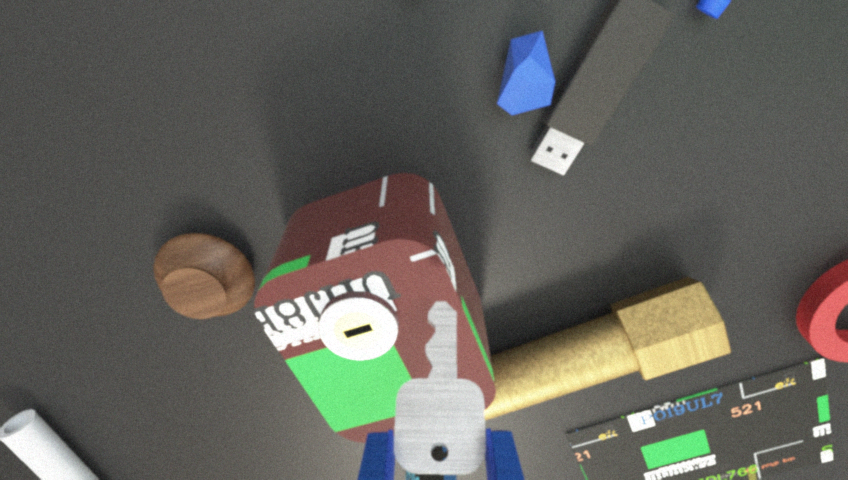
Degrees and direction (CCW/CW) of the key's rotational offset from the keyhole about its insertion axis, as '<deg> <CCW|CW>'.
18 CW

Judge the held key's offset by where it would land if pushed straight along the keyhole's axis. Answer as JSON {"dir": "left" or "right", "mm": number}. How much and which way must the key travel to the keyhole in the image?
{"dir": "left", "mm": 21.7}

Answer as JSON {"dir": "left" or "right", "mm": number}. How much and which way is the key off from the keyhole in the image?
{"dir": "right", "mm": 21.7}

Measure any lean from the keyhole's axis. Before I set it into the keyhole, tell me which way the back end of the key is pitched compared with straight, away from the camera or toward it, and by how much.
Away from the camera by 29°

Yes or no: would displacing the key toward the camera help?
No

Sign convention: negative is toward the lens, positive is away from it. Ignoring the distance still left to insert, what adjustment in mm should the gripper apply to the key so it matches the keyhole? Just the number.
13.7
